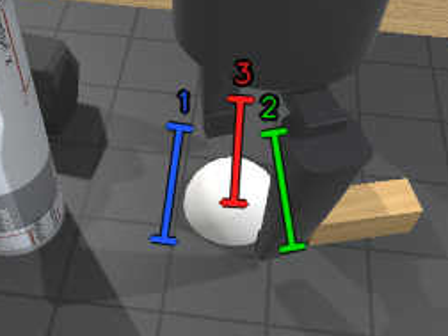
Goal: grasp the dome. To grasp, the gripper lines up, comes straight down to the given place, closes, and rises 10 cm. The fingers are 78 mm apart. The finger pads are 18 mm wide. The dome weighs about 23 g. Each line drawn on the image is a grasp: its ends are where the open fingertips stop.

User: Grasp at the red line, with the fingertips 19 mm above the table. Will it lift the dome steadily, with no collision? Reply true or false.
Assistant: false
